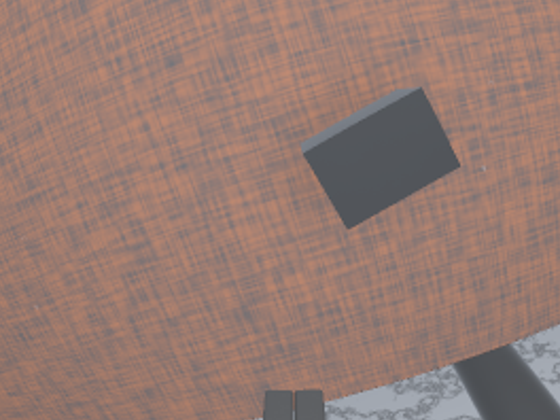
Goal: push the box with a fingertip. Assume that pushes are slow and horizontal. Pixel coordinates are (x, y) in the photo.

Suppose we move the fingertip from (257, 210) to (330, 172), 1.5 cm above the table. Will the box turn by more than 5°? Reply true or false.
false
